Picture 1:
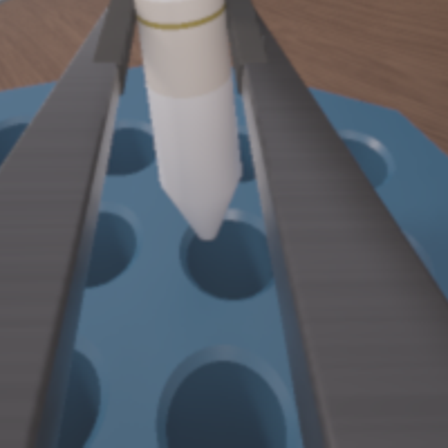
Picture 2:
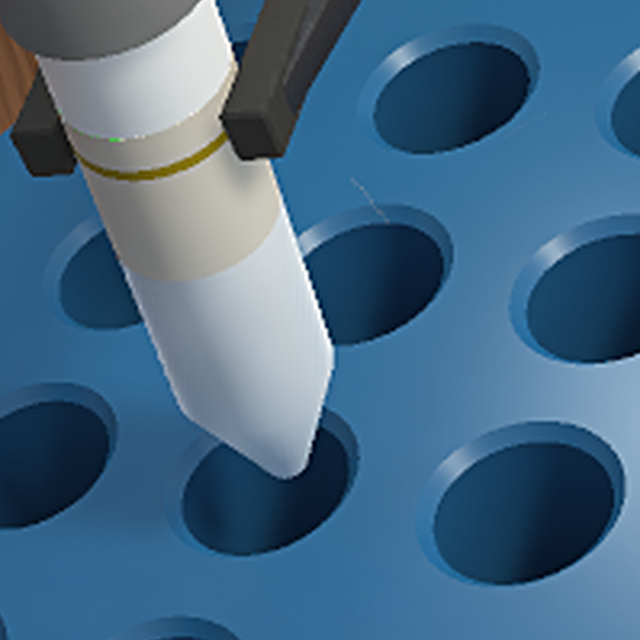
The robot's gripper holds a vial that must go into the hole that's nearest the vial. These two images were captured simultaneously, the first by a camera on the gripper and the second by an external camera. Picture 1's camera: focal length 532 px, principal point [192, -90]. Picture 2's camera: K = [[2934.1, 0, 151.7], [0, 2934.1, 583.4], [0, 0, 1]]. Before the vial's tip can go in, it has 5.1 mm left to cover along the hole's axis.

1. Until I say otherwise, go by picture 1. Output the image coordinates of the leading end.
[207, 231]
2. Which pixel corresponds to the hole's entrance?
[231, 250]
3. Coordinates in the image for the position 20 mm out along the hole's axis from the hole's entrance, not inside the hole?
[231, 191]
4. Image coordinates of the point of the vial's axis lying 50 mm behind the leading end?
[188, 70]
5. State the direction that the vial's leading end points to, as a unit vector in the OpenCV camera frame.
[0.11, 0.97, 0.24]
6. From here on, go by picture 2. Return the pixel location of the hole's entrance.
[260, 477]
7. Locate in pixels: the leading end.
[287, 462]
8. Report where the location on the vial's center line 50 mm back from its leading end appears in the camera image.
[193, 211]
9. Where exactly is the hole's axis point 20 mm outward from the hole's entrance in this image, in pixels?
[213, 382]
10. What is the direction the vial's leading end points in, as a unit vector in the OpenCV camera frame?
[0.27, 0.59, 0.76]
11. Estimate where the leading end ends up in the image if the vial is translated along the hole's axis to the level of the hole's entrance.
[299, 486]
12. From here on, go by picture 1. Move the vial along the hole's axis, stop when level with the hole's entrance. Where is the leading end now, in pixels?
[207, 246]
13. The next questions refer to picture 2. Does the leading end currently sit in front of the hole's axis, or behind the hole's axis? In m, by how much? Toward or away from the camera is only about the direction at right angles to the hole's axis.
In front, 0.0050 m
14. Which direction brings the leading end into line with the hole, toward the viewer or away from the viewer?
Away
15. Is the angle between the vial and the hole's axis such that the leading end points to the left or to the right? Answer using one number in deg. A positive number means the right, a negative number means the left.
-3
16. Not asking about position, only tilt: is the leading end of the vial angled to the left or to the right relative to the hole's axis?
Left
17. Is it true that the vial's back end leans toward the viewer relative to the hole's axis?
Yes
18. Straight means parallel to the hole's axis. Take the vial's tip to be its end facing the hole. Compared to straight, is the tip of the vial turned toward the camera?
No
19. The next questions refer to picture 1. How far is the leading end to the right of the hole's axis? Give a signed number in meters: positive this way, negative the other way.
-0.0064
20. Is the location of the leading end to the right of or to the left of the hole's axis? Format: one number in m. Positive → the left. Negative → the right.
0.0064
